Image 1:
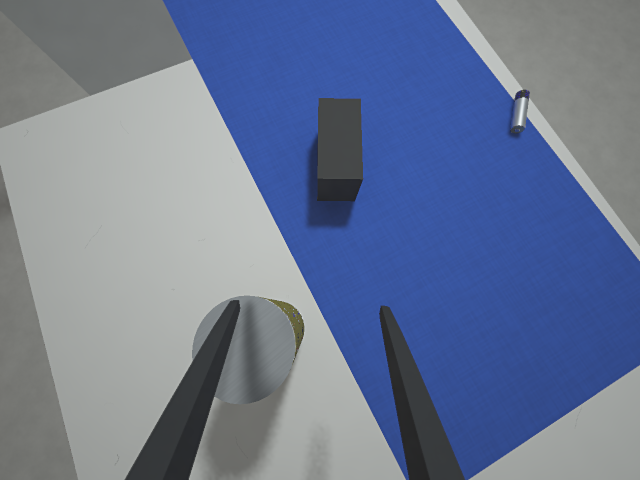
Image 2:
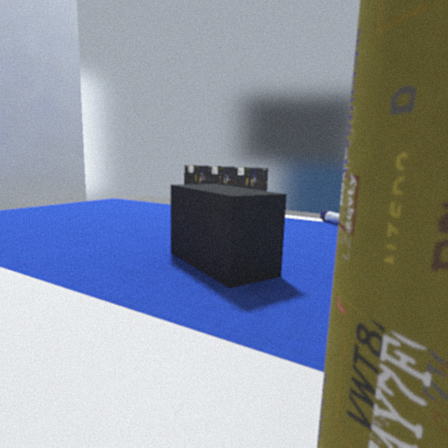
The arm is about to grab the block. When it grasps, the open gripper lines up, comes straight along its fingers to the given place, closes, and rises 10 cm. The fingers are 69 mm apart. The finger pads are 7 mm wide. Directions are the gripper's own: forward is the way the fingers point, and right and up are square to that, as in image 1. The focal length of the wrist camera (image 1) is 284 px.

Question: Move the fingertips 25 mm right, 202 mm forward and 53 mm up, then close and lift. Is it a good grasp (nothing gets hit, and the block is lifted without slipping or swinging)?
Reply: Yes.
